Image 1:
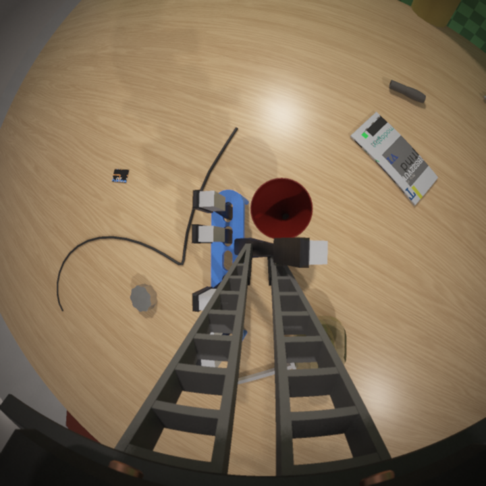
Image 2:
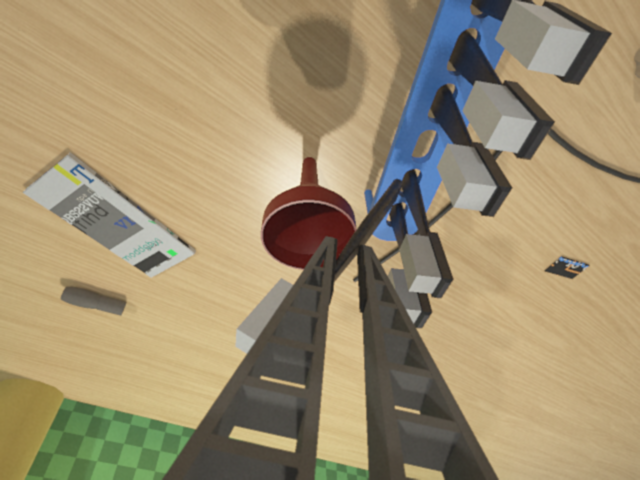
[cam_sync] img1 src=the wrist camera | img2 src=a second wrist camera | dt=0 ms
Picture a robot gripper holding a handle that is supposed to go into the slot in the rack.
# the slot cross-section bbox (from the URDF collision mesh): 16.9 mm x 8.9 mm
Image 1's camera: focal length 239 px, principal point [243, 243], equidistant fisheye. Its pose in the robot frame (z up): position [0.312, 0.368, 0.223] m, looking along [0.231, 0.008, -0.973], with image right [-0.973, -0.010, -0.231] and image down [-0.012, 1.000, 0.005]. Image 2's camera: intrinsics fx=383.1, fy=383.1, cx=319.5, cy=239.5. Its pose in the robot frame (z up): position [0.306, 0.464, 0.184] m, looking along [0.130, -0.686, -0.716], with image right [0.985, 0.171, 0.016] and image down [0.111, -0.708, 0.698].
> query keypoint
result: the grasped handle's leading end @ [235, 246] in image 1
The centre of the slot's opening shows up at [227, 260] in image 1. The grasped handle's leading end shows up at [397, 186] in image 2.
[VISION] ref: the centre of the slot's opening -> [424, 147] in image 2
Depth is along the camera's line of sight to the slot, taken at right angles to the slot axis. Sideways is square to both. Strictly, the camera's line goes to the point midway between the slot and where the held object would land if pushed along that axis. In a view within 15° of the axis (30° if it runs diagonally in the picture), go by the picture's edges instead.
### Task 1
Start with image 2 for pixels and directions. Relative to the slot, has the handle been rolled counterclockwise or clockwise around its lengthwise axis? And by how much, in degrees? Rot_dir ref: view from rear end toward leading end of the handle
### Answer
1° clockwise
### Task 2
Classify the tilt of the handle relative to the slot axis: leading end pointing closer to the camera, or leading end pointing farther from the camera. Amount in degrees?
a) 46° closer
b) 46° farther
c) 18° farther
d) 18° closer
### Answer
c
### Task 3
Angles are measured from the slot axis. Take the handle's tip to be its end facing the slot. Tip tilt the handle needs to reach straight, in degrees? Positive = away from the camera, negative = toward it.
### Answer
-18°
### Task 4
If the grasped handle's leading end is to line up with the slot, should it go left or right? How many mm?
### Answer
16 mm right
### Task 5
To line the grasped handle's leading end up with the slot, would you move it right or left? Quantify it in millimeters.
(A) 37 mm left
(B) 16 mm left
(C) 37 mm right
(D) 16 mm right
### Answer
D
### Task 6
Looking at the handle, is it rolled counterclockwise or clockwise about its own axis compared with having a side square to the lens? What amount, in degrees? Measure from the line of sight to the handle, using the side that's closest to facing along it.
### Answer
12° counterclockwise
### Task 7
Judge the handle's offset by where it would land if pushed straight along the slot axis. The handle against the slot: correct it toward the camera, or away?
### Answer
toward the camera
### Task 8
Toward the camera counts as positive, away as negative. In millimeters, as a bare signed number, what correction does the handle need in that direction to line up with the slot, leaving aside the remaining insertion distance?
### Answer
4
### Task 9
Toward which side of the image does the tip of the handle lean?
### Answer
Right
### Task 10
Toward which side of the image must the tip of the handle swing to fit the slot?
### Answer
Left
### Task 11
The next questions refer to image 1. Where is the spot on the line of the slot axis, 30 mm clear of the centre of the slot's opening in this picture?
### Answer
[214, 263]
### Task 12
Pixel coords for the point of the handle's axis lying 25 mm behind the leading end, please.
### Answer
[245, 247]
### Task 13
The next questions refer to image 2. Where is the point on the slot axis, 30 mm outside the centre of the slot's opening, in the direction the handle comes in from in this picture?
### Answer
[441, 187]
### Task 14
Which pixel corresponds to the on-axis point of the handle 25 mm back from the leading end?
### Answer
[376, 216]
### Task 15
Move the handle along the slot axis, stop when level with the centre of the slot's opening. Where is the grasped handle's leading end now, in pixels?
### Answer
[392, 166]
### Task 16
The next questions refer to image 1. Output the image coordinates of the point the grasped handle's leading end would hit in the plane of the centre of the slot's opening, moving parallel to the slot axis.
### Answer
[240, 246]
